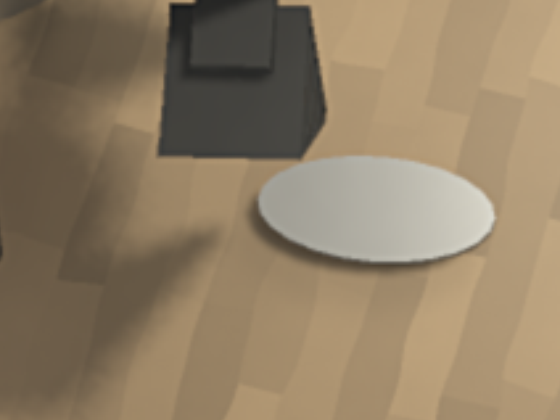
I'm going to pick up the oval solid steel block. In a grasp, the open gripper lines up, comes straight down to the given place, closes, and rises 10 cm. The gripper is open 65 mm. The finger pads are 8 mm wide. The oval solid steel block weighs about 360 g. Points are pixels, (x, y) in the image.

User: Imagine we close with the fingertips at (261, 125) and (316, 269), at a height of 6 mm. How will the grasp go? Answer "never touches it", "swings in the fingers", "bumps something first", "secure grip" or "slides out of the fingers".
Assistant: slides out of the fingers
